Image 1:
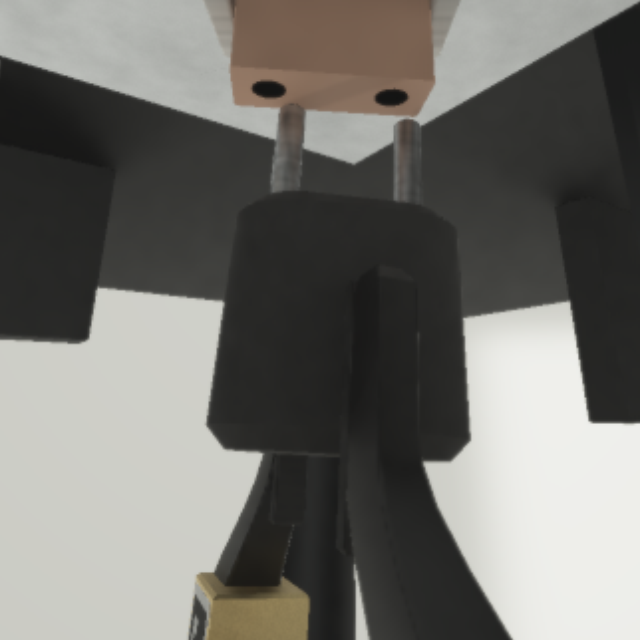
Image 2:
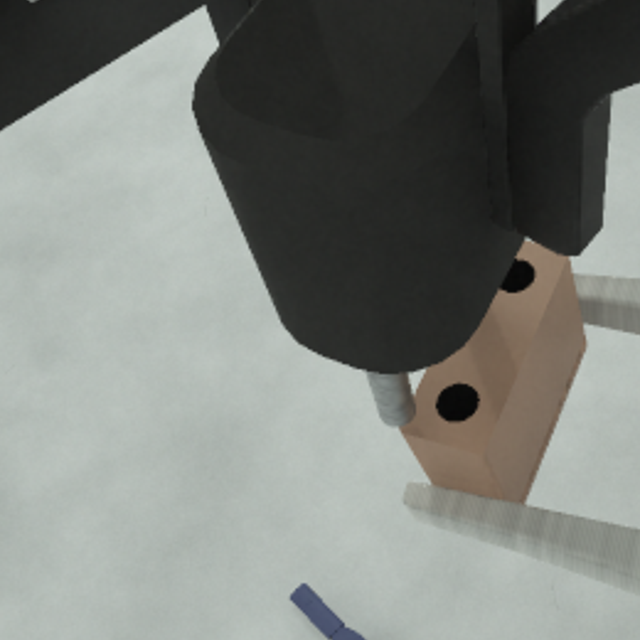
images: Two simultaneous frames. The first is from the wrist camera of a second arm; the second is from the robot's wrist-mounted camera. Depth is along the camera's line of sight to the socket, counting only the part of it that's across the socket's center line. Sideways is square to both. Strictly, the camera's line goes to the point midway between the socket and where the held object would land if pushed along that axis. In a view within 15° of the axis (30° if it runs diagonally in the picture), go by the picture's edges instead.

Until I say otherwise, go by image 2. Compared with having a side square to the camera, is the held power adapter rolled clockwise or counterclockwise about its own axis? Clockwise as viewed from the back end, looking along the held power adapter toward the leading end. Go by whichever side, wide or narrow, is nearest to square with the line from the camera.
Clockwise
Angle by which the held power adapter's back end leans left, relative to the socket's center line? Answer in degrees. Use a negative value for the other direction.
-7
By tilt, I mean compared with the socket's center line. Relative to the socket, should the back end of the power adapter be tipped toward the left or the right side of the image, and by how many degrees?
Toward the left side, 7 degrees
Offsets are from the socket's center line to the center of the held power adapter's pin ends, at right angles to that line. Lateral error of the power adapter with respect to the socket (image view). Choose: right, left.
Left
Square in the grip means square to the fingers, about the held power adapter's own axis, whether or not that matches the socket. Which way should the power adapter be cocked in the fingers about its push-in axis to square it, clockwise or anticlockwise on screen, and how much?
clockwise, 12°
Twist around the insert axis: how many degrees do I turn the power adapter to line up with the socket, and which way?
2°, counterclockwise
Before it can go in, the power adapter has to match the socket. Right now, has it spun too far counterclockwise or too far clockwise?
clockwise
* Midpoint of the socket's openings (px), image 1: (330, 93)
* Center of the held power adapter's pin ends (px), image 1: (350, 117)
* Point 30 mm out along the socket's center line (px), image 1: (328, 287)
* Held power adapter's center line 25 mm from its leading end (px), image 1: (344, 260)
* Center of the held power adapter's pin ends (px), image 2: (433, 348)
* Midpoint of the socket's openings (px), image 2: (487, 336)
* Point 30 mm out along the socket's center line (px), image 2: (428, 174)
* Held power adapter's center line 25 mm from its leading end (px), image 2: (407, 217)
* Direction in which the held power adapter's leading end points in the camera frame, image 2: [0.00, 0.52, 0.85]
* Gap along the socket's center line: 0.9 mm
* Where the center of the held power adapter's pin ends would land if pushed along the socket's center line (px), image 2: (435, 352)
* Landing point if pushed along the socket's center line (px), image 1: (350, 112)
